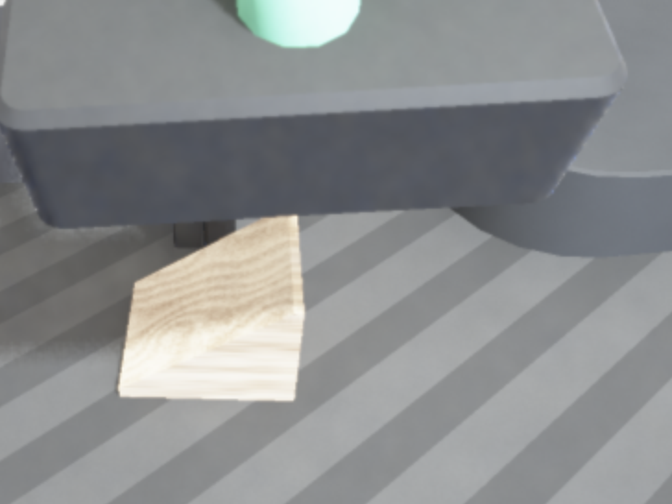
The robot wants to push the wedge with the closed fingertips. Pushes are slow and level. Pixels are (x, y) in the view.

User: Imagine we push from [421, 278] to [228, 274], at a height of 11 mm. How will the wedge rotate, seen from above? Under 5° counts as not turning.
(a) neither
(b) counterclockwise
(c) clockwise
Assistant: b
